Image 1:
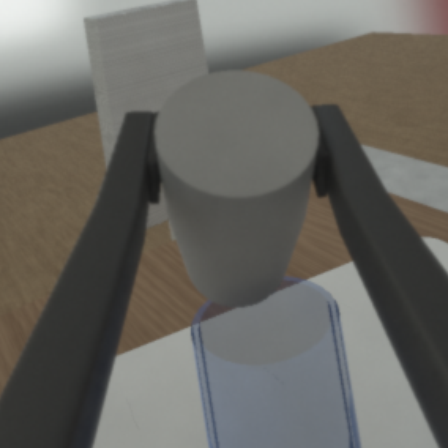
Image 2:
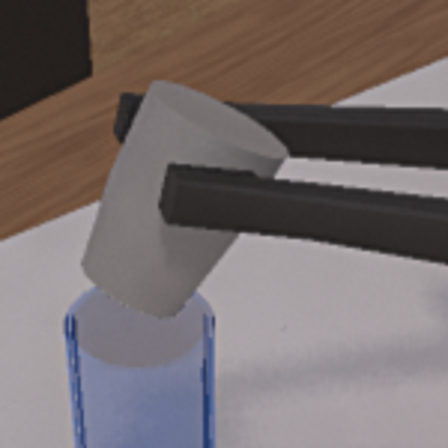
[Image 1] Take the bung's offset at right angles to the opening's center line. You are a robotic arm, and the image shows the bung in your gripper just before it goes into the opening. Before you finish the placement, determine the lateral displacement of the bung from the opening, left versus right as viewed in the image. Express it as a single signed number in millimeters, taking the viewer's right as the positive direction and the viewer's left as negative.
-4 mm
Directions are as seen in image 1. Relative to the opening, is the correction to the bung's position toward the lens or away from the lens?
Toward the lens
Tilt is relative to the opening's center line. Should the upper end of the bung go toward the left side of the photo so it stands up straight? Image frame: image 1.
Yes
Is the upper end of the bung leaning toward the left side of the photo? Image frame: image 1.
No
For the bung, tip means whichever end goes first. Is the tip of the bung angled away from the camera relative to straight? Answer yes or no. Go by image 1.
yes
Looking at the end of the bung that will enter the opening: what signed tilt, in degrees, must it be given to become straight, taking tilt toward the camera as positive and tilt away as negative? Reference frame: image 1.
32°
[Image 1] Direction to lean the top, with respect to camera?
Away from the camera.
